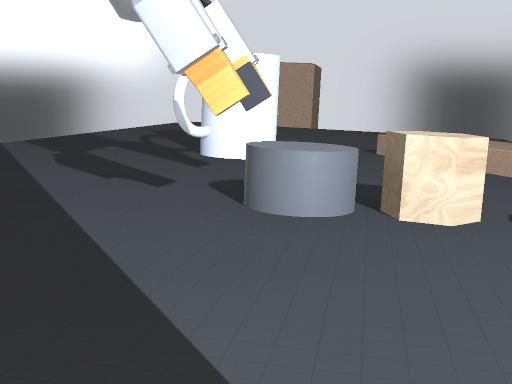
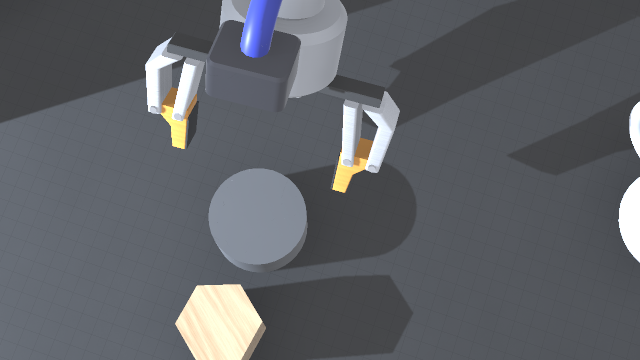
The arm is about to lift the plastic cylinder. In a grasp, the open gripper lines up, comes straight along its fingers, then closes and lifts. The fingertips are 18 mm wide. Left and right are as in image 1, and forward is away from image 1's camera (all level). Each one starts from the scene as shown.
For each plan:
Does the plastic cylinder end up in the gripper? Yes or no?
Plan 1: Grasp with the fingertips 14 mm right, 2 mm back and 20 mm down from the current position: No
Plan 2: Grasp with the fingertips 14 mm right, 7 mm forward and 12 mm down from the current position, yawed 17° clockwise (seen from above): No
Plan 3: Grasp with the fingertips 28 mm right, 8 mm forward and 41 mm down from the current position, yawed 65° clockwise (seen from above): Yes
